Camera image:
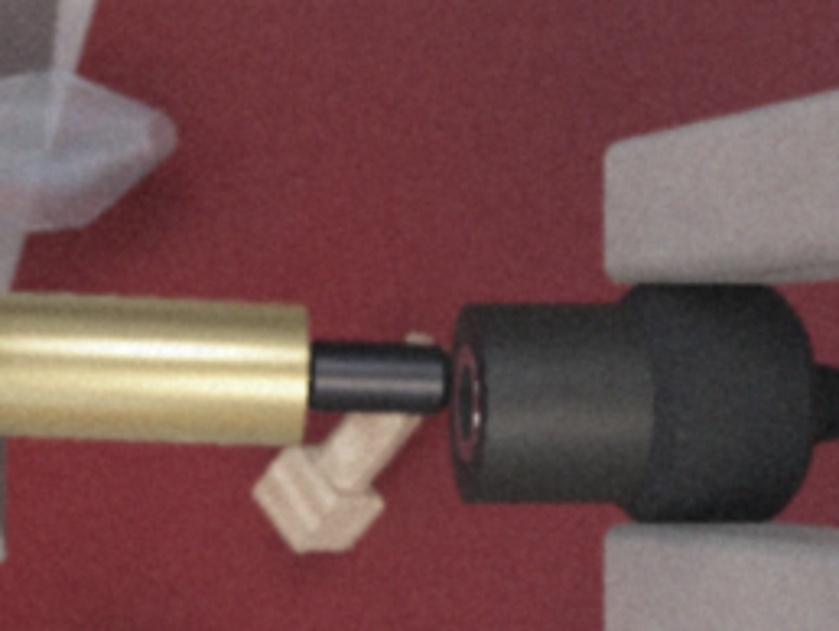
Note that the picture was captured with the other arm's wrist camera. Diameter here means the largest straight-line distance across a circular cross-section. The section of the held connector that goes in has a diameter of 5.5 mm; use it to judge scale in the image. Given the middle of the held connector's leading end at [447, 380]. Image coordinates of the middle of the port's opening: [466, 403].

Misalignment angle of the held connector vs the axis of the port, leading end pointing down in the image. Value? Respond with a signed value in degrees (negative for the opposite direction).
2
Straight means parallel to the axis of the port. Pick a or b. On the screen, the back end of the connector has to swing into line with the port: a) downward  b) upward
a
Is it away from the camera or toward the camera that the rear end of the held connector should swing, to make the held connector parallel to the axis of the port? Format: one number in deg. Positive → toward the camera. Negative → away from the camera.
1
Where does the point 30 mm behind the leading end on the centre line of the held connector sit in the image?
[46, 365]
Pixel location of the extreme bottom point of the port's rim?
[466, 442]
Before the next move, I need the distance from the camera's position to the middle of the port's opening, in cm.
11.6 cm
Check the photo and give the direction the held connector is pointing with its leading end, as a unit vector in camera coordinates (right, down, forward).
[1.00, 0.04, 0.04]
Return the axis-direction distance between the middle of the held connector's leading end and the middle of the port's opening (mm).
2 mm
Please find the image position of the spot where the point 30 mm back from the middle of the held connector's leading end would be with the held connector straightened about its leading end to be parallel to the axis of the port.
[45, 379]
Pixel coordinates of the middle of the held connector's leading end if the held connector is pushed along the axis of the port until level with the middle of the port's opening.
[469, 380]
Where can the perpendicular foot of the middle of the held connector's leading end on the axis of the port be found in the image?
[444, 403]
